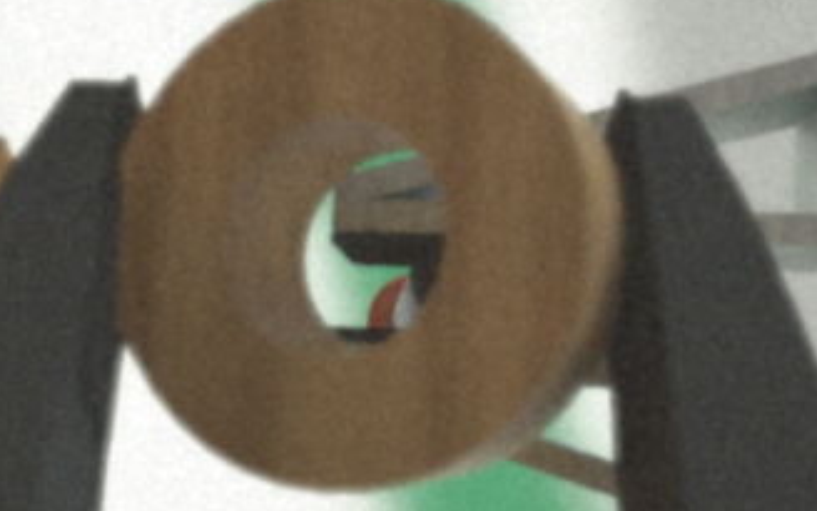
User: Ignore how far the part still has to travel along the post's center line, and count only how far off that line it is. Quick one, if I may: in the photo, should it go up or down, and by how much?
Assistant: Down, 0.7 mm
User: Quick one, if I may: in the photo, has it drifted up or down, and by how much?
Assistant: Up, 0.7 mm
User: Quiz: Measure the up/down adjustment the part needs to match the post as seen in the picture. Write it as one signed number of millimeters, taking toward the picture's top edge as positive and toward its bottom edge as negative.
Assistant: -0.7 mm
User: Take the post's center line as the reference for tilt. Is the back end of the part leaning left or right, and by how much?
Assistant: Left, 21°
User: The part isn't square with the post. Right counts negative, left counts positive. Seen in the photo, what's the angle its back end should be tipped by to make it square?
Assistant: -21°
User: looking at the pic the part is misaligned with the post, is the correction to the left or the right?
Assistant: to the right
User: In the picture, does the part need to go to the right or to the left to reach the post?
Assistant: It needs to go to the right.
